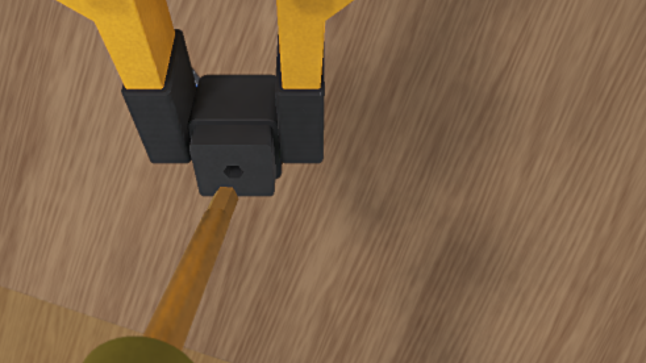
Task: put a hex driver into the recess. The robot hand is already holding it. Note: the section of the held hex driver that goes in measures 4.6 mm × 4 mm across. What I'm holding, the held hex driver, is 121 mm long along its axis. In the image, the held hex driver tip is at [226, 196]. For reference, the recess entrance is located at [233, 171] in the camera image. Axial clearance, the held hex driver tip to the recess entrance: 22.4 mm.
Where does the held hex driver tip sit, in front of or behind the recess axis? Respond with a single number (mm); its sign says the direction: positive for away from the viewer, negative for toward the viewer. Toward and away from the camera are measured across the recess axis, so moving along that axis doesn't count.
-17
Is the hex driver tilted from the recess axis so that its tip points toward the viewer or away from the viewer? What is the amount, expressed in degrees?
25.5 degrees away
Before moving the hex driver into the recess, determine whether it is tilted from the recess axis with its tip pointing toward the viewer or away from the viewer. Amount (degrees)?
25.5 degrees away
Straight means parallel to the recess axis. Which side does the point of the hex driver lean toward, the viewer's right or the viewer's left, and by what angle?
The viewer's right, 6.1°
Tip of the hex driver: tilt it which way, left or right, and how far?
6.1° to the left
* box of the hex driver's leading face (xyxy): [214, 186, 238, 207]
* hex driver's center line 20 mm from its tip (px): [203, 249]
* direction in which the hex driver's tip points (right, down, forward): [0.02, -0.32, 0.95]
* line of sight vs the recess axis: 47.0 degrees
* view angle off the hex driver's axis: 24.9 degrees
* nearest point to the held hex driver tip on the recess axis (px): [222, 251]
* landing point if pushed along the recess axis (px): [238, 116]
